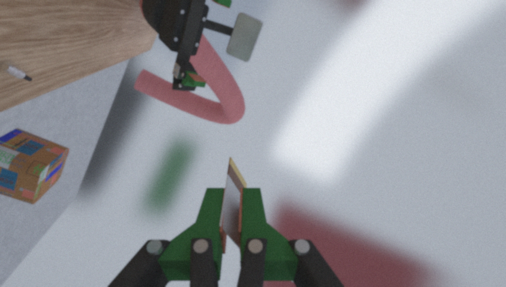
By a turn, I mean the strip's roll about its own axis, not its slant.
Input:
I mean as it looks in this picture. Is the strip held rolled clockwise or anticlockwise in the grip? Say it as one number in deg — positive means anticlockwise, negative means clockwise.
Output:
20

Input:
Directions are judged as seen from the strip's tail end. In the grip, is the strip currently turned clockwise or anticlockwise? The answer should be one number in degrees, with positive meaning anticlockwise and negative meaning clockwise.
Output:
20

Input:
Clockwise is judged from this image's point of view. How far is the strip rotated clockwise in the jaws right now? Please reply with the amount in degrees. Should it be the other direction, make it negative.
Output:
-20

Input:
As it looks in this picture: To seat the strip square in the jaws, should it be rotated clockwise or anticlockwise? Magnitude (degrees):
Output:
20° clockwise
